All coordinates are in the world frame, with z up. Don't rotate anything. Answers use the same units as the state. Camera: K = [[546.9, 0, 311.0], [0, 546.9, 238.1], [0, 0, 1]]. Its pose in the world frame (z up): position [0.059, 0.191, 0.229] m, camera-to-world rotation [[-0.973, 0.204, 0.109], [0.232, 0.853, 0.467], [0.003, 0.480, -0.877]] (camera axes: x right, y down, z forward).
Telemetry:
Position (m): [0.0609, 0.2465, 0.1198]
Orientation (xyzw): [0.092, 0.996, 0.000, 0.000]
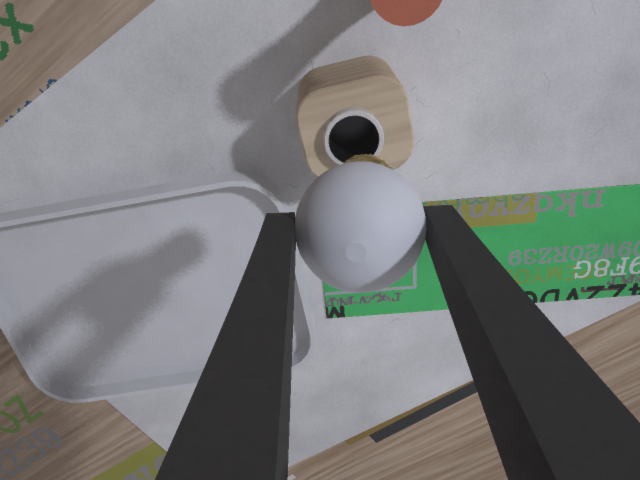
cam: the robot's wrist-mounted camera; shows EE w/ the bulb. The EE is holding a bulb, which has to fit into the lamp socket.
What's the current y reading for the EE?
0.2465 m
